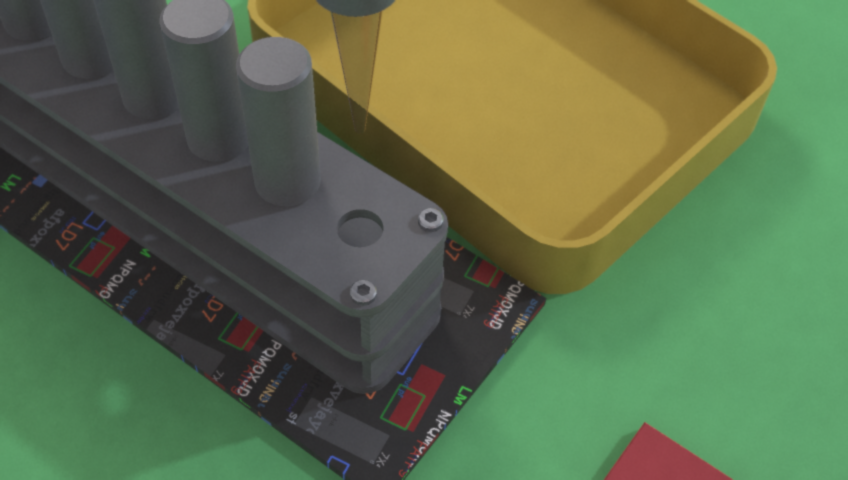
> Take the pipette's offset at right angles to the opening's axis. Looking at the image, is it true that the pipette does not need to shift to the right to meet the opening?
Yes

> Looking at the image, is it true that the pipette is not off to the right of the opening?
No

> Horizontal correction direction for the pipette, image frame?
left

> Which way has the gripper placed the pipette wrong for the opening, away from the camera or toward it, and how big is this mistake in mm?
Toward the camera, 4.7 mm.

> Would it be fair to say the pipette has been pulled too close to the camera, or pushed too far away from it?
pulled

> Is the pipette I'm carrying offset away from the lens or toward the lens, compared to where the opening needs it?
It's offset toward the lens.
